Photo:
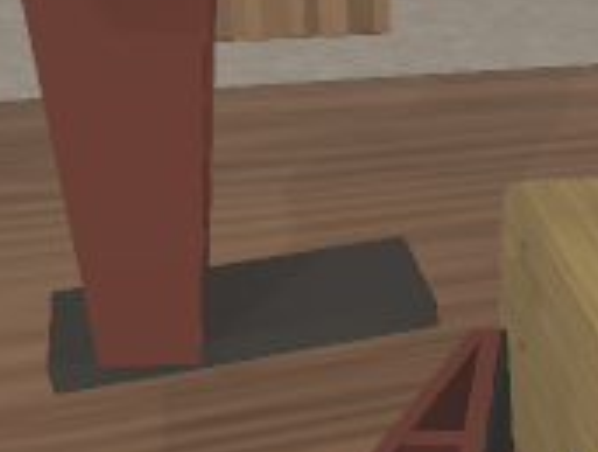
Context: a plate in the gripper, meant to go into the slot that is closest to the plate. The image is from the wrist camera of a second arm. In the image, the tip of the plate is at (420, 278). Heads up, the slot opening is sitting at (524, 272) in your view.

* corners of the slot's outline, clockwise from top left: (509, 229), (542, 290), (540, 320), (508, 257)
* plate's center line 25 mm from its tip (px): (291, 300)
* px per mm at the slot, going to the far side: 1.0
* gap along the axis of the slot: 21.9 mm
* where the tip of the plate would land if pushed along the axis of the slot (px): (529, 273)
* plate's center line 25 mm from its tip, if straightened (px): (289, 285)
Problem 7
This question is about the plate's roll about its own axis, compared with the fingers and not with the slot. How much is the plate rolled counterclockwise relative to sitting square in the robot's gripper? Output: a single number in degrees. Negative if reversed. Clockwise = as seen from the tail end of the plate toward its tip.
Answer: -13.2
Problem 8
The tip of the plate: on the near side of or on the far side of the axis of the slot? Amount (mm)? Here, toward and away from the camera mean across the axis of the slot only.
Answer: Unclear from this view: somewhere between 14.0 mm to the near side and 1.0 mm to the far side. A closer look or another angle would help.
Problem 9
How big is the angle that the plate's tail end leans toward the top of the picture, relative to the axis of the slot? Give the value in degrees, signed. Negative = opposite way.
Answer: -6.7
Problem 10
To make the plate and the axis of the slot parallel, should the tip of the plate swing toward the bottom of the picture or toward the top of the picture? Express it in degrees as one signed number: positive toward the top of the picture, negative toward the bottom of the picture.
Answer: -6.7
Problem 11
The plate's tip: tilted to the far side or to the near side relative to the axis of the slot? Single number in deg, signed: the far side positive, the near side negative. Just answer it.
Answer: 1.1
